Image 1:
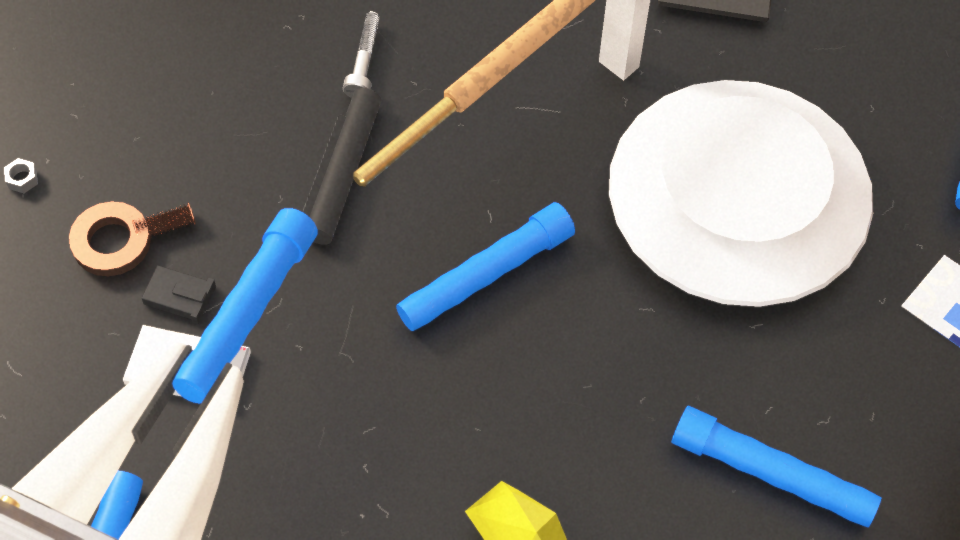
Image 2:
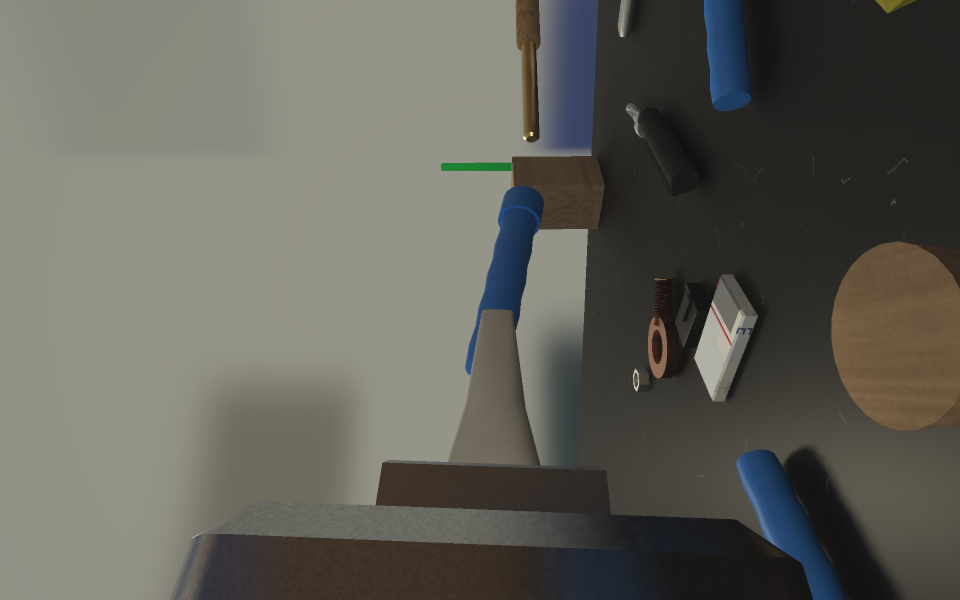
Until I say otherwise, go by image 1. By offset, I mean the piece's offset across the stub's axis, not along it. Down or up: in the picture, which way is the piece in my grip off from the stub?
up

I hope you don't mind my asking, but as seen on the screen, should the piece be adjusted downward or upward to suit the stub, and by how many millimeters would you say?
Downward, 1.5 mm

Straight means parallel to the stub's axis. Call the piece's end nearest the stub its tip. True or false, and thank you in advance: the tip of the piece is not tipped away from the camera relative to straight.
False

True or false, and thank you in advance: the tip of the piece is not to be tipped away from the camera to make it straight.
True

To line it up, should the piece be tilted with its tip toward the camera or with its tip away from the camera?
Tilt it 19° with its tip toward the camera.

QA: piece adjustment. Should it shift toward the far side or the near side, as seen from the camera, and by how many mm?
Far side, 2.8 mm

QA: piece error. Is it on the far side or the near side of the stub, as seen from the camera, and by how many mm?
Near side, 2.8 mm

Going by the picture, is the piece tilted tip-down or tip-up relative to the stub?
tip-up
